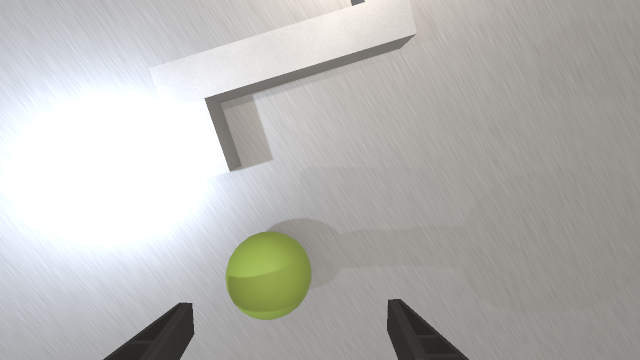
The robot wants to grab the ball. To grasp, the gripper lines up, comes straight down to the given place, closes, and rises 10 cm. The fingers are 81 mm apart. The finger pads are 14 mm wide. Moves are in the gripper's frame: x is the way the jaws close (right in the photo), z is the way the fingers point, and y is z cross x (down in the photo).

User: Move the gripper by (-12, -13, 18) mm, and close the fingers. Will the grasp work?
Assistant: No

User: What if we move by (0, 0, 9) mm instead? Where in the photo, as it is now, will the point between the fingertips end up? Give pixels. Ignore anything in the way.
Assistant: (292, 304)

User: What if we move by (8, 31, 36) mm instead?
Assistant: (310, 329)
